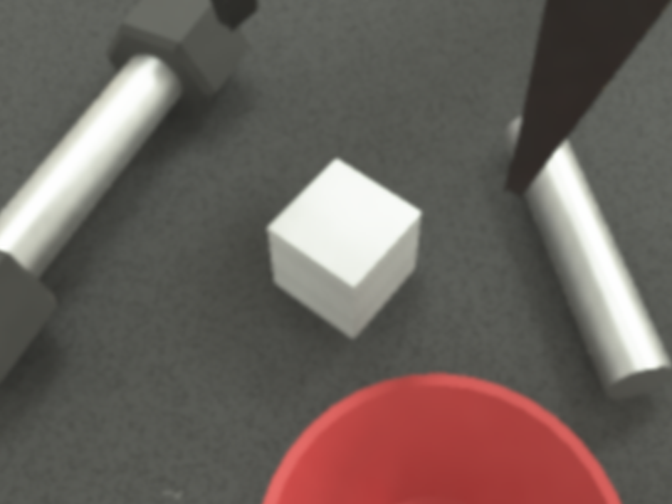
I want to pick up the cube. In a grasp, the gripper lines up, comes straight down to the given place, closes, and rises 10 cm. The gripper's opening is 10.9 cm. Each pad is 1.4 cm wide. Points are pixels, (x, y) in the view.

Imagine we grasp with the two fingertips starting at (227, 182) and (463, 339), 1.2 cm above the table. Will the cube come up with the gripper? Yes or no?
Yes
